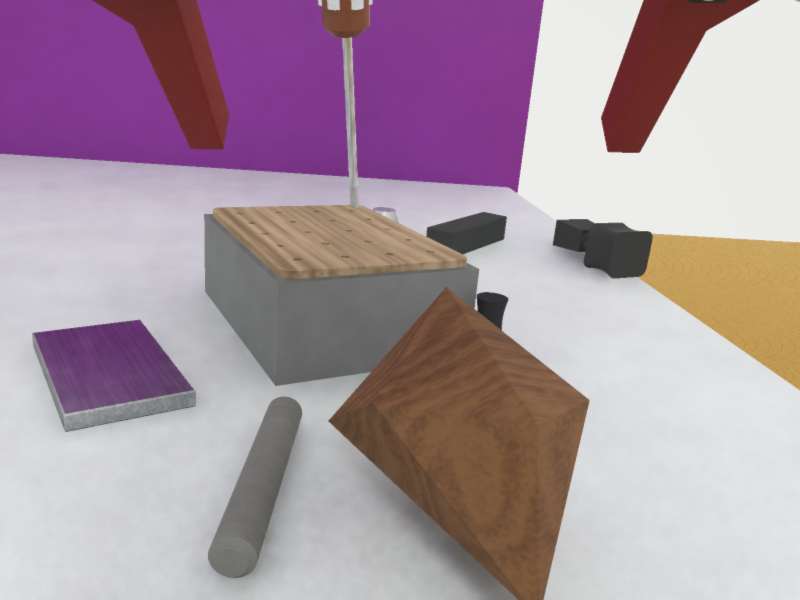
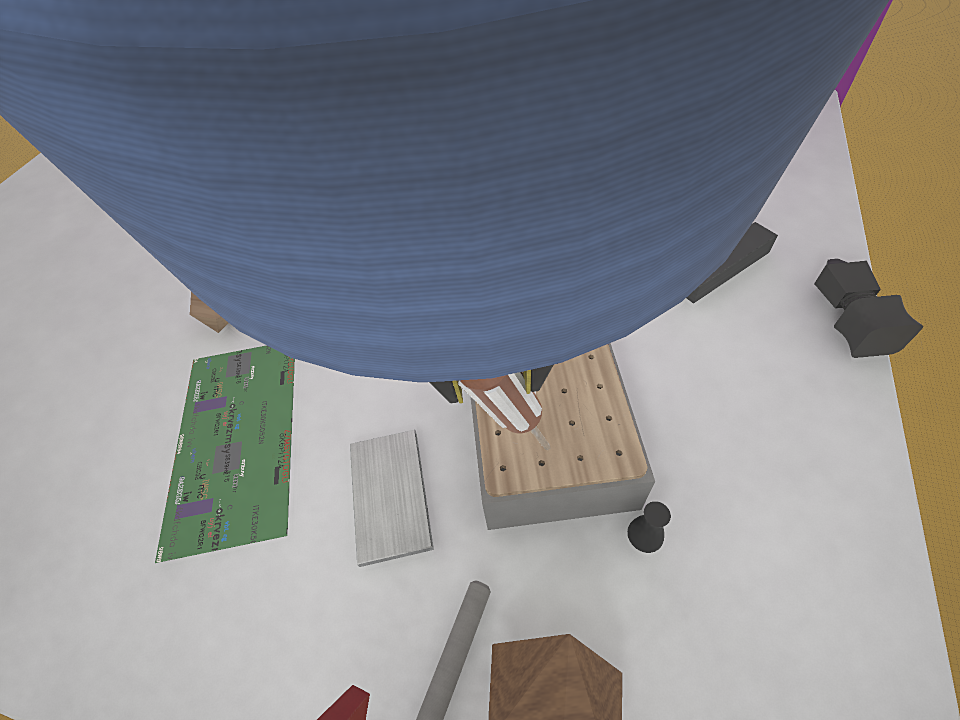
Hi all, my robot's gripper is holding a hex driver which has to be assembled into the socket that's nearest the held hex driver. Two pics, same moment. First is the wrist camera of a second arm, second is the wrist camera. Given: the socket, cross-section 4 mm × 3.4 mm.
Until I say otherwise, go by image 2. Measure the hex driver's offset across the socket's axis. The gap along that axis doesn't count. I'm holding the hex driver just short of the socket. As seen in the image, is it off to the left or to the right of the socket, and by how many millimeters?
To the right, 3 mm

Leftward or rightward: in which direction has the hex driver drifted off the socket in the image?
Rightward

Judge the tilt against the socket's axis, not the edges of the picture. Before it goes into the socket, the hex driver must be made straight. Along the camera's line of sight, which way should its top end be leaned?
Away from the camera

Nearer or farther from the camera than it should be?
nearer

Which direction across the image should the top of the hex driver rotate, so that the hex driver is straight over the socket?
Right

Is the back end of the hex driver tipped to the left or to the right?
left

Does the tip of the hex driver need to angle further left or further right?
Further left
